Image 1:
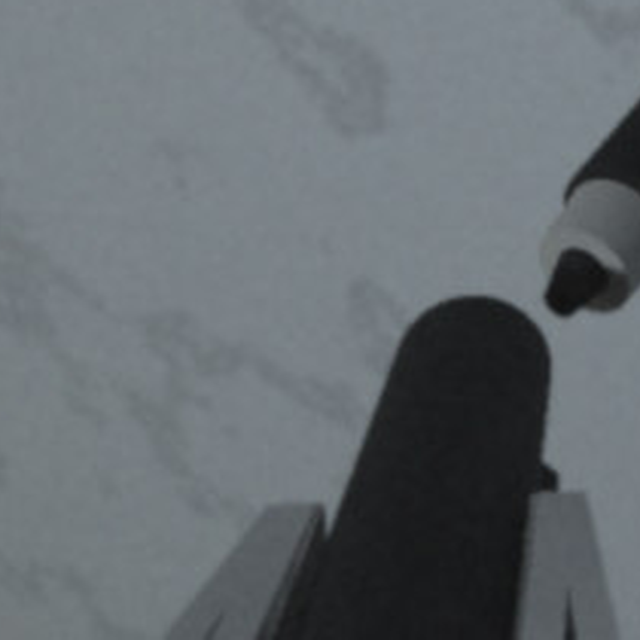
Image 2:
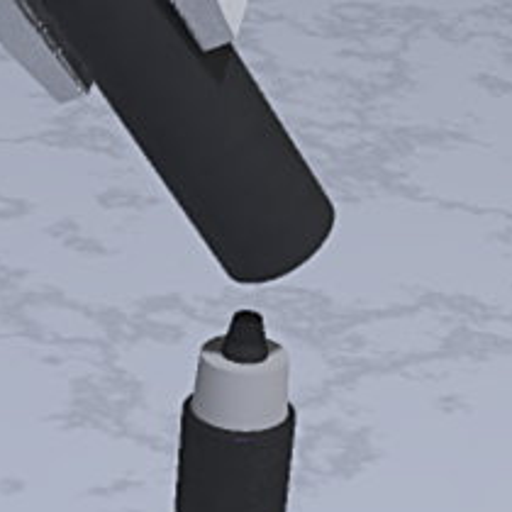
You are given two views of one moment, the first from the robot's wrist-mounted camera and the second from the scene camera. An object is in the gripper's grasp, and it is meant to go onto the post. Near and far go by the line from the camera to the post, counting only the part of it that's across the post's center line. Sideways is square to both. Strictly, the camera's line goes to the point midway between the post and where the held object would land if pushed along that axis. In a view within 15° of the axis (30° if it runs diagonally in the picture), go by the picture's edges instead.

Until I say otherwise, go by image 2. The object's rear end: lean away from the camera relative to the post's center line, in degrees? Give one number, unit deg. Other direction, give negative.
-15

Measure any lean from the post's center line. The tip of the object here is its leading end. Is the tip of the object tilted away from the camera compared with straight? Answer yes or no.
yes

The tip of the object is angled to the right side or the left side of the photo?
It is angled to the right side.

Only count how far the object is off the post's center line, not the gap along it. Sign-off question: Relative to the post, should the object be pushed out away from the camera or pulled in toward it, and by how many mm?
Out away from the camera, 0.8 mm

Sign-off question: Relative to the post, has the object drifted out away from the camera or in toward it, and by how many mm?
In toward the camera, 0.8 mm

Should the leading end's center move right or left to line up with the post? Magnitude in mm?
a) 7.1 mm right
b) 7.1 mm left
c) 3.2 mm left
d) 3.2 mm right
c

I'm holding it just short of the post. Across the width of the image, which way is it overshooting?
To the right.
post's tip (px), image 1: (558, 303)
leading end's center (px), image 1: (473, 368)
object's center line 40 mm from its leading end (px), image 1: (413, 621)
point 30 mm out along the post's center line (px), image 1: (386, 525)
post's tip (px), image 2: (247, 316)
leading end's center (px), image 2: (280, 240)
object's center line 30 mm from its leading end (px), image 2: (160, 58)
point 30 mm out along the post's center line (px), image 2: (268, 93)
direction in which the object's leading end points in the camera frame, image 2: [0.51, 0.61, 0.61]
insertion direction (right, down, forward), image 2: [-0.06, 0.83, 0.55]
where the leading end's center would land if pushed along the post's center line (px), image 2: (272, 321)
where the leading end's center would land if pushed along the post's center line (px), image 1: (532, 295)

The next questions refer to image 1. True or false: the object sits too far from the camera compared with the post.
True
